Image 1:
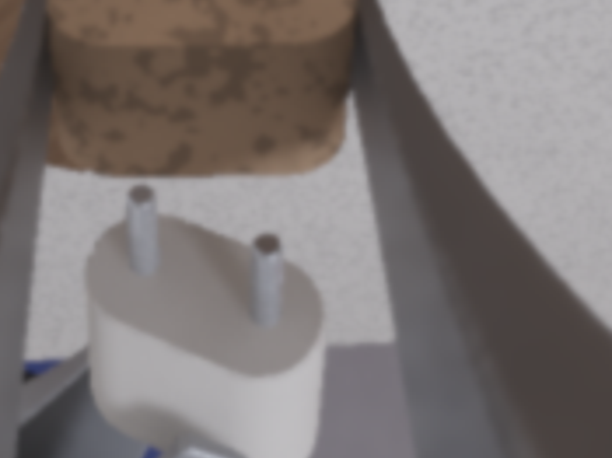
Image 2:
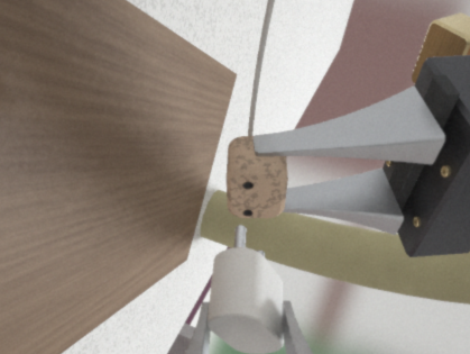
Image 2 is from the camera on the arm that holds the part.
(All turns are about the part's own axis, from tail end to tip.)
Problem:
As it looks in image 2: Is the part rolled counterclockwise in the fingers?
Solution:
Yes
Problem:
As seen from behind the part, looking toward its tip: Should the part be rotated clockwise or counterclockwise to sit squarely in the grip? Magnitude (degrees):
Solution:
Clockwise, 26°
